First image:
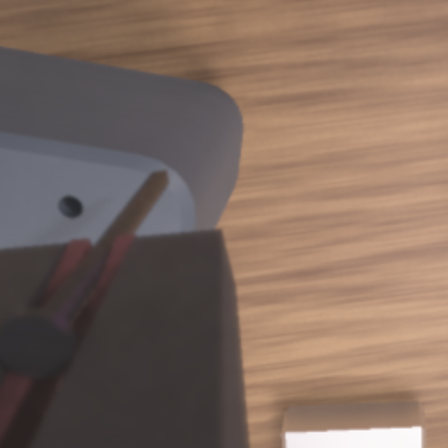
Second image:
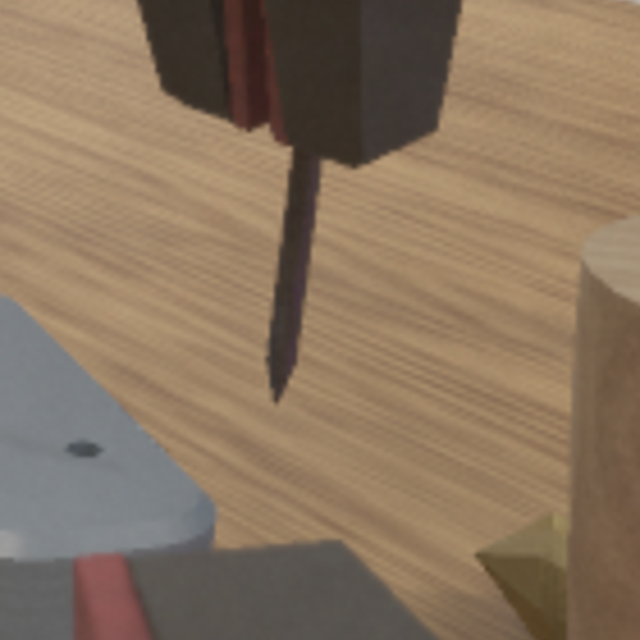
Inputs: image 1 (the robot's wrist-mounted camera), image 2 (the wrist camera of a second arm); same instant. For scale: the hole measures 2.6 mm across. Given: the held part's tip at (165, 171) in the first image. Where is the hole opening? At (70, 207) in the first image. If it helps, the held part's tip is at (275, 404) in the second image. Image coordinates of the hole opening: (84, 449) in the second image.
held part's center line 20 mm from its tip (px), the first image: (104, 253)
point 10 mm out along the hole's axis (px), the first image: (35, 243)
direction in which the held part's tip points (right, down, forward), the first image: [-0.06, -0.38, 0.92]
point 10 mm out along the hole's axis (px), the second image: (95, 314)
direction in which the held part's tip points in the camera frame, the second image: [-0.02, 0.87, 0.49]
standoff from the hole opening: 7.2 mm
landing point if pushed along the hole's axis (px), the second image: (263, 503)
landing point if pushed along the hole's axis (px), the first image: (181, 150)
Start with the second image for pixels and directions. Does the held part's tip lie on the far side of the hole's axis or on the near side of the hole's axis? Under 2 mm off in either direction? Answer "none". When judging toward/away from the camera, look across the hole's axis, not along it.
near side
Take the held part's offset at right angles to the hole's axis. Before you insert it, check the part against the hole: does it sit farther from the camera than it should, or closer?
Closer
